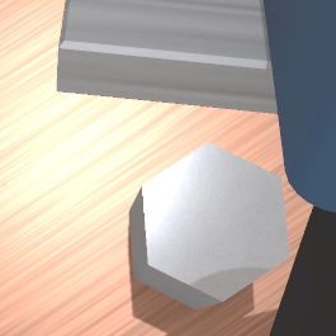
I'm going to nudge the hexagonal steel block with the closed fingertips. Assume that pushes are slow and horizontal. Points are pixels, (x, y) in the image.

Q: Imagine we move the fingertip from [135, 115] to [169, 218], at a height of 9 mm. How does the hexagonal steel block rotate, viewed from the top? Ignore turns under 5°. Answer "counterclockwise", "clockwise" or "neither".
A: counterclockwise
